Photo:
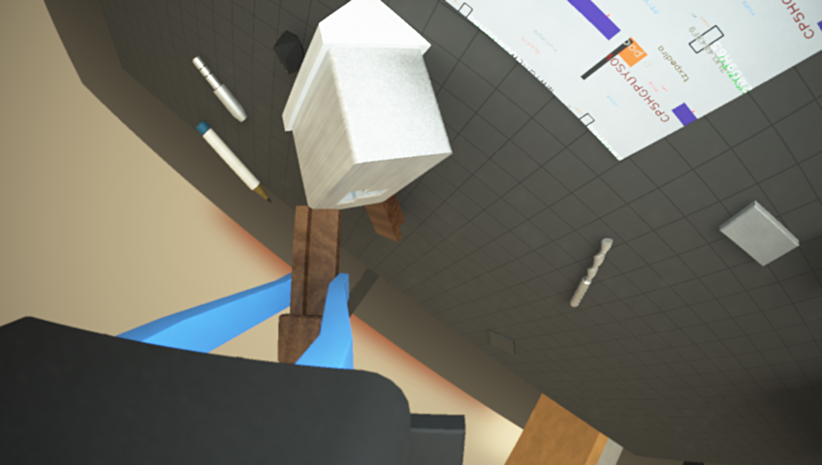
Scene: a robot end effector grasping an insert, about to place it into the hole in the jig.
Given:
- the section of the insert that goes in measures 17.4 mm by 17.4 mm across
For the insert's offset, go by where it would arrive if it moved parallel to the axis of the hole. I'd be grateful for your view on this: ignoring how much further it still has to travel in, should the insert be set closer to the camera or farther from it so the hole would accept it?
farther
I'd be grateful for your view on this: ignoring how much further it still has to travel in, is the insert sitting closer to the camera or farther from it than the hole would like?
closer
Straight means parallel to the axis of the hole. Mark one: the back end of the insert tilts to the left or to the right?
left
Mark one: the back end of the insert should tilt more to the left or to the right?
right
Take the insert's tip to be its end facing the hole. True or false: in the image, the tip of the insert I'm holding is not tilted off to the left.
True
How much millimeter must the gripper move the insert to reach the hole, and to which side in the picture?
20.2 mm to the right
